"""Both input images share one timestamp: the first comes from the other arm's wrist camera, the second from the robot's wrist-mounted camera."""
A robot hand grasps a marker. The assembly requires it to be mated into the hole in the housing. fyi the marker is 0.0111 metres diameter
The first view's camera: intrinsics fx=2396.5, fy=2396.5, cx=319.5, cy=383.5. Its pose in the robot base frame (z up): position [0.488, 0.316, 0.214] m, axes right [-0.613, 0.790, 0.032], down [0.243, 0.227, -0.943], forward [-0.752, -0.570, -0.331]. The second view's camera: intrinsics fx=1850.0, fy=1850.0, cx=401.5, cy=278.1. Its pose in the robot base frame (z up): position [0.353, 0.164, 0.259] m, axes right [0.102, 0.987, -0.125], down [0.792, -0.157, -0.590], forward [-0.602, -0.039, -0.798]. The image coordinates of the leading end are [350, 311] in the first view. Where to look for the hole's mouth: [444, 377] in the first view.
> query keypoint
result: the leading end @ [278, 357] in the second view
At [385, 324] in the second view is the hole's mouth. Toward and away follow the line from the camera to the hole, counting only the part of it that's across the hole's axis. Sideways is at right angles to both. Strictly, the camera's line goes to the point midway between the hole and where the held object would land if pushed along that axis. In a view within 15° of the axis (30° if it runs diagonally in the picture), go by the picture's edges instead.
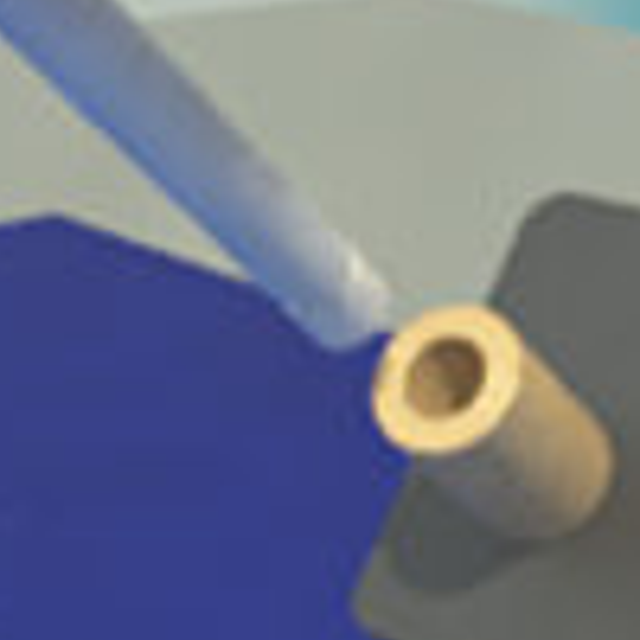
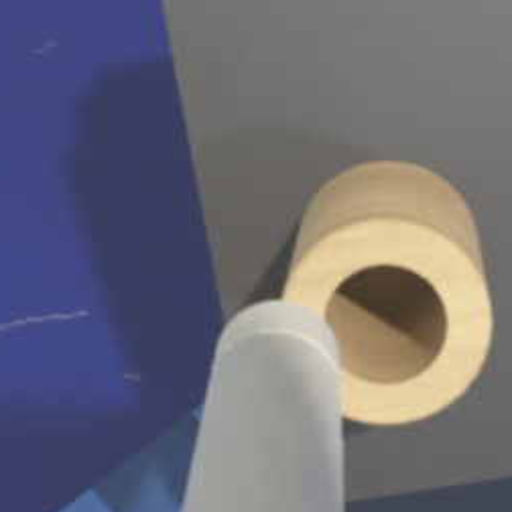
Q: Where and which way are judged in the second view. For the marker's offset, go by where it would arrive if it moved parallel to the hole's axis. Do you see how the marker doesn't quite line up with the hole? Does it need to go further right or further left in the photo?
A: It needs to go further right.
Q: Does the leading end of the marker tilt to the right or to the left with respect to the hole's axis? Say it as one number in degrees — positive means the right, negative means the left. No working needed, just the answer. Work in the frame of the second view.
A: -2
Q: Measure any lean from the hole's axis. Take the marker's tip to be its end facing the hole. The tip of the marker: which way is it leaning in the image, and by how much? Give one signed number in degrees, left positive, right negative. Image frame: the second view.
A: 2°
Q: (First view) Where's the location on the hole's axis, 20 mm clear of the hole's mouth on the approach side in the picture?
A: [376, 309]
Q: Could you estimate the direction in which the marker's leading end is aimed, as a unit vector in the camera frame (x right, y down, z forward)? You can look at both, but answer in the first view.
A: [0.42, 0.40, 0.81]
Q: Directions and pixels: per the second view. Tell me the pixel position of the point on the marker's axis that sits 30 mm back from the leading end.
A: [267, 470]
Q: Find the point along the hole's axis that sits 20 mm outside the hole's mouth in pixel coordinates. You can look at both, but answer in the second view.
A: [383, 386]
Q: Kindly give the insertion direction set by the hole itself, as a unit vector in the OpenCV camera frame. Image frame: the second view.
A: [0.00, -0.24, 0.97]
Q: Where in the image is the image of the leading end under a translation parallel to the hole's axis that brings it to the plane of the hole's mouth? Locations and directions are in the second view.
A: [285, 324]
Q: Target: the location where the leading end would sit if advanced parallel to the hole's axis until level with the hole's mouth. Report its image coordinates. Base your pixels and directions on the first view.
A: [389, 350]
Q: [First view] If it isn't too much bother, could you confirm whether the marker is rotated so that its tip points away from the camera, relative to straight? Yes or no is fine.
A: Yes
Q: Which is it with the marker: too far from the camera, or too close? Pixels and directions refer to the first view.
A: Too far from the camera, 9.3 mm.
